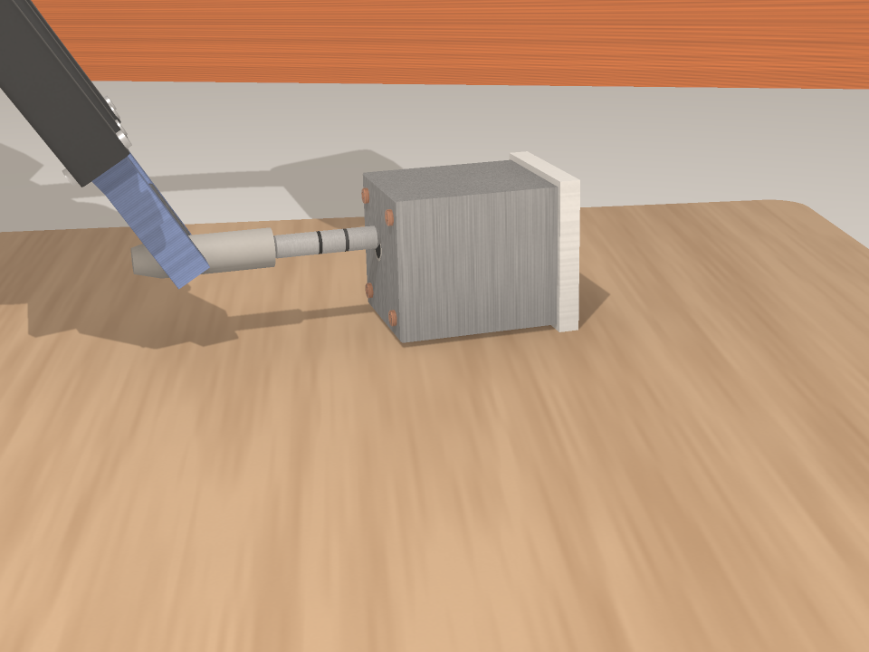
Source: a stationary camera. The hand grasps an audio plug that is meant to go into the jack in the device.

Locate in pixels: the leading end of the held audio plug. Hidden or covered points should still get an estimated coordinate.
(378, 236)
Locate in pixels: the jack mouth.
(377, 246)
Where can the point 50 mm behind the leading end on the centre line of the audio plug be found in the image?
(198, 254)
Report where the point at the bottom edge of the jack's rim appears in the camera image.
(378, 258)
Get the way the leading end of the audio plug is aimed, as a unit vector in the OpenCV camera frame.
[0.96, -0.11, 0.26]
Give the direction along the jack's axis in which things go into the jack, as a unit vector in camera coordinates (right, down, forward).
[0.96, -0.11, 0.26]
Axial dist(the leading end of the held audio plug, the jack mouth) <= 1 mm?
yes
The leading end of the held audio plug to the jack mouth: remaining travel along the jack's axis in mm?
0.2 mm
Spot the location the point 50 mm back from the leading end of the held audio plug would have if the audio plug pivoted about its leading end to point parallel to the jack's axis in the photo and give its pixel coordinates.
(198, 254)
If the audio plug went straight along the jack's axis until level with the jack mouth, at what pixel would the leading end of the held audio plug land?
(378, 236)
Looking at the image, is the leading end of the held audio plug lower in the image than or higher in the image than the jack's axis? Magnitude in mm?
higher, 2.7 mm
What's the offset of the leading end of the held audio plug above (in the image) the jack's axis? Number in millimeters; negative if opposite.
2.7
